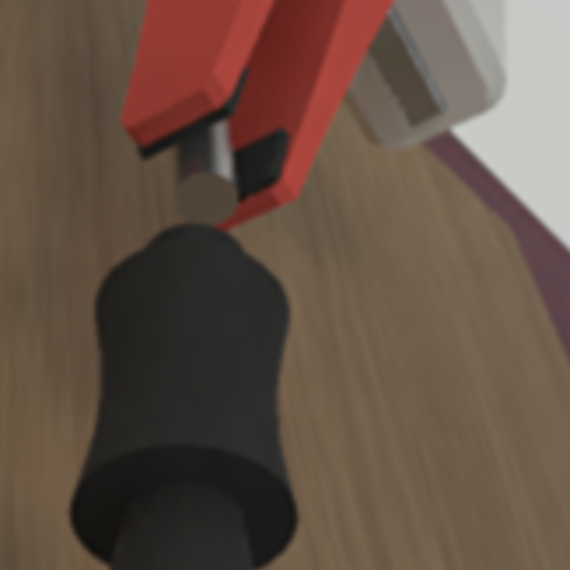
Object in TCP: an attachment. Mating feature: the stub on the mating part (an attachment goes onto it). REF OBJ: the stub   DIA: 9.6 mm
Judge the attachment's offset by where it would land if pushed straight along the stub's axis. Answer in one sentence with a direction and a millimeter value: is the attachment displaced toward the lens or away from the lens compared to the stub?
It is displaced 10 mm toward the lens.

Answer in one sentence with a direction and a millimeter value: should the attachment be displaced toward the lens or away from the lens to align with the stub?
It should be displaced 10 mm away from the lens.

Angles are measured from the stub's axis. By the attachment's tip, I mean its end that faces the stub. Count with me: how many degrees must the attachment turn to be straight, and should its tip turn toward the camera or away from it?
4 degrees, away from the camera.

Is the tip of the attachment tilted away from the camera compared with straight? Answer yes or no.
no

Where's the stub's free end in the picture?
[206, 199]

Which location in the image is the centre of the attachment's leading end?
[194, 264]

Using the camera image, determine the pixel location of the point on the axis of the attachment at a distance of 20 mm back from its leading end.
[190, 374]

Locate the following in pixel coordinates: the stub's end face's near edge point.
[205, 172]

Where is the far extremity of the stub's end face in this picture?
[208, 225]

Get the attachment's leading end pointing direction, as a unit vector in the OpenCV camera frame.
[-0.01, -0.75, 0.66]

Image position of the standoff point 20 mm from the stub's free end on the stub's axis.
[213, 278]

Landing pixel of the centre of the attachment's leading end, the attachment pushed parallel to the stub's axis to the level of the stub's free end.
[186, 144]

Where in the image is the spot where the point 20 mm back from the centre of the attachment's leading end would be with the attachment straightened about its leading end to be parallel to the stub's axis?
[201, 365]
